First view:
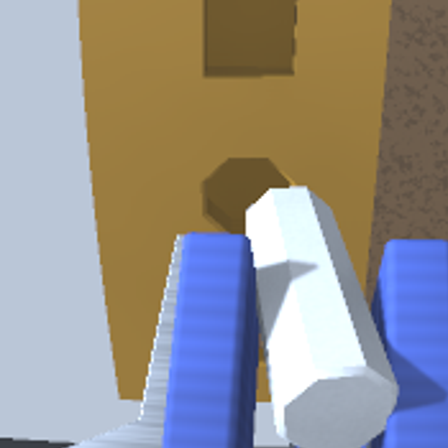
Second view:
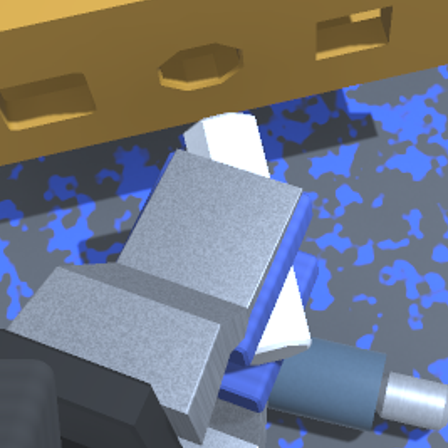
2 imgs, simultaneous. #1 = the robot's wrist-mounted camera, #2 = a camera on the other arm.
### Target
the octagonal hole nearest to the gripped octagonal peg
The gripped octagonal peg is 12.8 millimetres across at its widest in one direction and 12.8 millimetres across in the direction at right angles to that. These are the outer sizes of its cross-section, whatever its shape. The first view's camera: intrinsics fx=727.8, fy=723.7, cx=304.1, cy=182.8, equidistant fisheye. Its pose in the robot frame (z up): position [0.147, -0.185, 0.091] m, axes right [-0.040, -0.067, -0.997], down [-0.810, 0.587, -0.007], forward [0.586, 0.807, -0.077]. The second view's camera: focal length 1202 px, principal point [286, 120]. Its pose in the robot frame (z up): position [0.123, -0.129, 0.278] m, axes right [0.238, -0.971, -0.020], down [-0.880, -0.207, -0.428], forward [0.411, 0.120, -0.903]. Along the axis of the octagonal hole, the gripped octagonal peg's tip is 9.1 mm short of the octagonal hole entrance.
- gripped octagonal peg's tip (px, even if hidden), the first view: [287, 223]
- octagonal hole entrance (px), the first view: [248, 199]
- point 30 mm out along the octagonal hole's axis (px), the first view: [248, 309]
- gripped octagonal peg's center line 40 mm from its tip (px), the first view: [336, 406]
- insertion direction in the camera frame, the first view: [-0.07, -0.45, 0.89]
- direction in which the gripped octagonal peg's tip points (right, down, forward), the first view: [-0.15, -0.45, 0.88]
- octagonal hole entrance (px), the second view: [201, 67]
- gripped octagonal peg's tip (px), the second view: [219, 126]
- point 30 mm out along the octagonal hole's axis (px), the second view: [238, 223]
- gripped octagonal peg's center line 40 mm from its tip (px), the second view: [272, 346]
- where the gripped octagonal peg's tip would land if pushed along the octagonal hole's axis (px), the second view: [208, 82]
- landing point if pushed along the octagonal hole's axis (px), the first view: [285, 195]
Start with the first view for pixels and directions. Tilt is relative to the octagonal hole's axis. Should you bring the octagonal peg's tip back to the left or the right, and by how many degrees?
The right, 5°
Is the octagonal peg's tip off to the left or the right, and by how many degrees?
The left, 5°
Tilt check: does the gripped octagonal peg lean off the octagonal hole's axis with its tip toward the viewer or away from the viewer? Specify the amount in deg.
0°
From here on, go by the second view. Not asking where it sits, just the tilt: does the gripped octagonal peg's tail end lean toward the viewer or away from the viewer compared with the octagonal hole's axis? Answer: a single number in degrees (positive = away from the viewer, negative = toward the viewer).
+5
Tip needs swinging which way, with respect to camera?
Away from the camera.
